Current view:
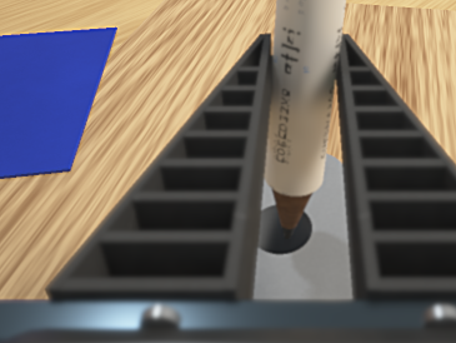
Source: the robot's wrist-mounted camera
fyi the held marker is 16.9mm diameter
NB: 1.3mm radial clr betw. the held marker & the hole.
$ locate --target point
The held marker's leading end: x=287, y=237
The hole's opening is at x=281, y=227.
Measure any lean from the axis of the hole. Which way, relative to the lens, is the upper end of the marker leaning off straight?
Away from the lens

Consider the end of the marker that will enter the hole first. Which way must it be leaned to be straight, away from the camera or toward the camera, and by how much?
Away from the camera, 6°

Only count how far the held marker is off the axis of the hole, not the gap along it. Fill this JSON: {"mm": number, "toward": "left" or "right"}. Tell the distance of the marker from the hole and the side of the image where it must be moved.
{"mm": 1.8, "toward": "left"}

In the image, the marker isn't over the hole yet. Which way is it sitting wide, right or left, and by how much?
Right, 1.8 mm

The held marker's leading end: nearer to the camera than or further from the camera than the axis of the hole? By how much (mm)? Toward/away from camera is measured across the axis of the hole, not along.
3.9 mm nearer

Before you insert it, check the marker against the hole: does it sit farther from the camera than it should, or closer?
Closer
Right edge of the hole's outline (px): x=312, y=226
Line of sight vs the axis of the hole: 40 degrees
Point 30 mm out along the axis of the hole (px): x=278, y=155

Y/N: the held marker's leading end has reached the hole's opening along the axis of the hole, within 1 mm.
Yes
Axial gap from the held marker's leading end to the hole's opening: 0.3 mm
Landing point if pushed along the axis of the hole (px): x=287, y=237
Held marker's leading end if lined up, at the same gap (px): x=281, y=227
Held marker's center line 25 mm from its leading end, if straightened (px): x=285, y=177
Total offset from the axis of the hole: 4.3 mm
